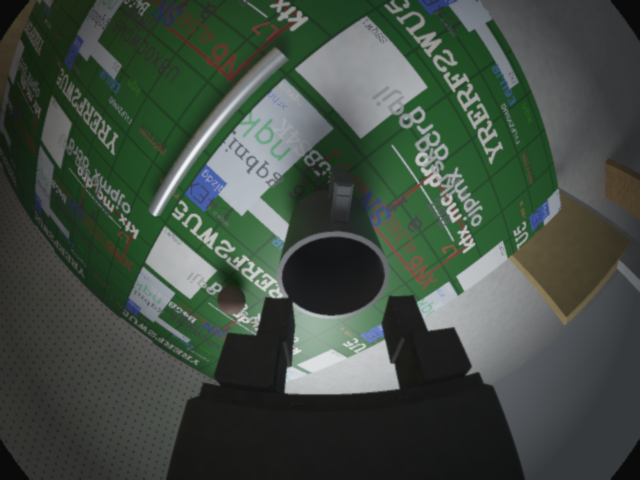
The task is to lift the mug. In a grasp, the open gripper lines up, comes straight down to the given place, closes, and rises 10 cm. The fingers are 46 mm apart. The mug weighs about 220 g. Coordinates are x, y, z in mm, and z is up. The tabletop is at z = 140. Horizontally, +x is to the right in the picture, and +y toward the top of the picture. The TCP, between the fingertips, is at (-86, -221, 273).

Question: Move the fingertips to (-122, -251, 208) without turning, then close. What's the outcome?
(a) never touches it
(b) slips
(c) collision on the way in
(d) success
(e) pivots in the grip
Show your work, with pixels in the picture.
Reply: Open fingertips: (259, 275) and (315, 276)
Their height above the table: 68 mm
Way in: clear.
The fingers overlap it by 17 mm from their tips.
Width at the pads: 8 mm
Once gripped, the pads press on it about 10° from head-on.
Weight: about 220 g
Center of mass: (331, 240), 41 mm horizontally from the middle of where it's gripped
The pads can hold that.
Answer: d

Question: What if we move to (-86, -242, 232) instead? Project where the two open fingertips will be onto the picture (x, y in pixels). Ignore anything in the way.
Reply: (301, 288) and (367, 287)
